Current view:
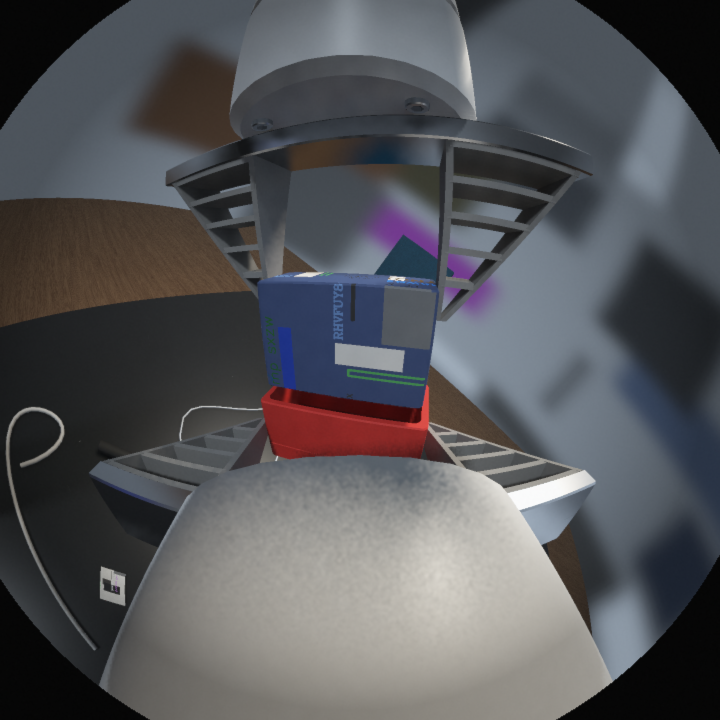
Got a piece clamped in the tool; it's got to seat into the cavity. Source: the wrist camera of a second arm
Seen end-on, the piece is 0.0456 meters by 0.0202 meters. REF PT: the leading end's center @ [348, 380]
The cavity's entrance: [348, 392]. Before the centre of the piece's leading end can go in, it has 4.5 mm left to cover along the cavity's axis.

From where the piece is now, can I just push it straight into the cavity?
Yes. It's lined up and straight, so slide it straight in.

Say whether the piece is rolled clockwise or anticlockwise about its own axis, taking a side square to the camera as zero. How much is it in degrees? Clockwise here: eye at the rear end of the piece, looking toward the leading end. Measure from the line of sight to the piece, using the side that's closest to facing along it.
clockwise, 15°
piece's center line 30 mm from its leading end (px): [349, 281]
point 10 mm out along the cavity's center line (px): [348, 364]
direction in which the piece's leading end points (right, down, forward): [-0.02, 0.91, 0.41]
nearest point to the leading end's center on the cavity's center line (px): [348, 380]
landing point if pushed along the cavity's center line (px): [348, 392]
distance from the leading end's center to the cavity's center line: 0.0 mm
